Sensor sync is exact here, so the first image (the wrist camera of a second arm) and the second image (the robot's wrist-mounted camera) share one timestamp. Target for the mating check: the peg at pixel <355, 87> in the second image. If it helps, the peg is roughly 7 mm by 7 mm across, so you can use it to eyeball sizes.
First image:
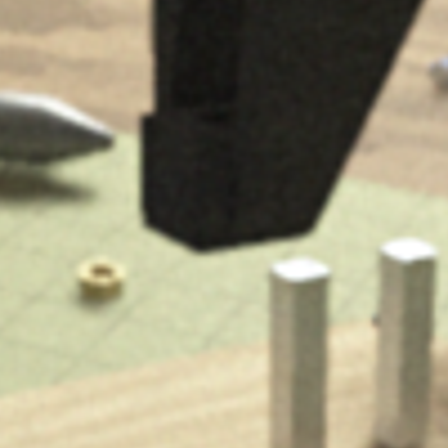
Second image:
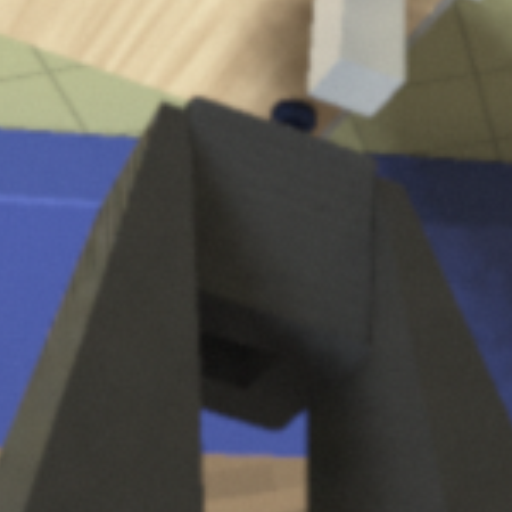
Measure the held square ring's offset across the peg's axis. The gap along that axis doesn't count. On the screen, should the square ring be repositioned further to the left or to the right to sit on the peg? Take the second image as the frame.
It should be repositioned further to the right.
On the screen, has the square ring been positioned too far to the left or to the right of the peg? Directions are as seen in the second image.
It has been positioned too far to the left.
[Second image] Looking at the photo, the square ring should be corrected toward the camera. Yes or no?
Yes
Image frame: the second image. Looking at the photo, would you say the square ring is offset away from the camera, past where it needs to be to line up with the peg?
Yes
